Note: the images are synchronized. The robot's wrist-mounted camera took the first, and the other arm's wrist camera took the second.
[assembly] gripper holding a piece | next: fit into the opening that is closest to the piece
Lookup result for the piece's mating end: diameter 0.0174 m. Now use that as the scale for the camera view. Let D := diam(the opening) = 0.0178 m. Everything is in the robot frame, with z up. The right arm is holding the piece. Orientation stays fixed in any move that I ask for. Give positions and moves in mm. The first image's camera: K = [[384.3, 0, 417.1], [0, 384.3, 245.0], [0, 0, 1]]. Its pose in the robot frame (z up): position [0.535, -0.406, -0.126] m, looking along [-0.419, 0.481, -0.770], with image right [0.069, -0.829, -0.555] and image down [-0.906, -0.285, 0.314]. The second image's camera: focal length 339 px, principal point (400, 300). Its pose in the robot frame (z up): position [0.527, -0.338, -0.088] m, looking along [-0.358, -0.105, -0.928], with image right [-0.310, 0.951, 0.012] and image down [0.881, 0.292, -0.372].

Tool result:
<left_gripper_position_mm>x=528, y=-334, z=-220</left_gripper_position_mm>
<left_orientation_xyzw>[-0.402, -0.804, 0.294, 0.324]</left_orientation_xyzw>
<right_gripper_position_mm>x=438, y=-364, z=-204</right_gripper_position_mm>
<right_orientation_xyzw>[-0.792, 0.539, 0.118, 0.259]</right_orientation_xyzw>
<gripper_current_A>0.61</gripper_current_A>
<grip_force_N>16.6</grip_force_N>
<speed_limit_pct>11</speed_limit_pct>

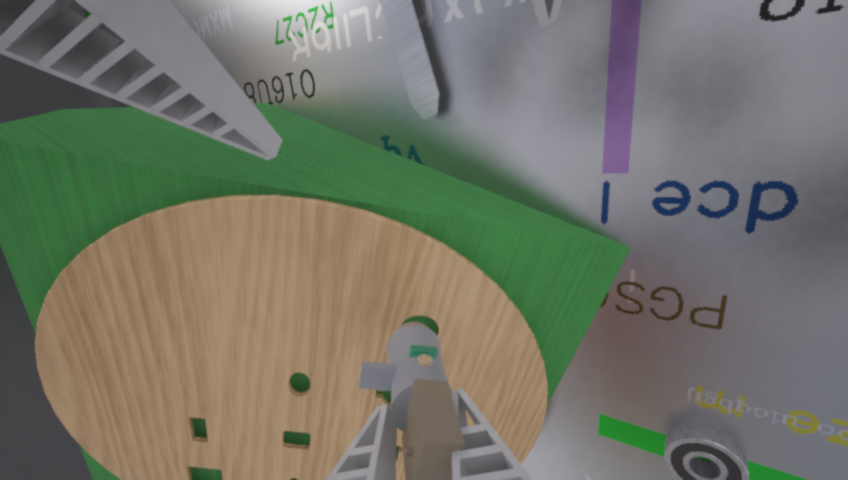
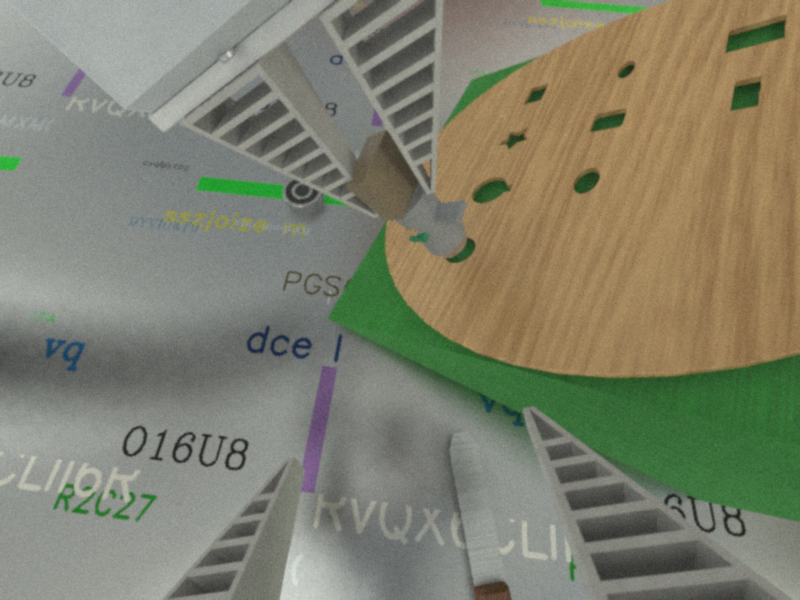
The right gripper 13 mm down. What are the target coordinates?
x=438, y=-364, z=-217
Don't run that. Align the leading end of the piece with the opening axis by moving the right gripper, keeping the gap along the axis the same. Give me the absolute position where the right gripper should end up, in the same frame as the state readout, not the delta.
x=431, y=-367, z=-207
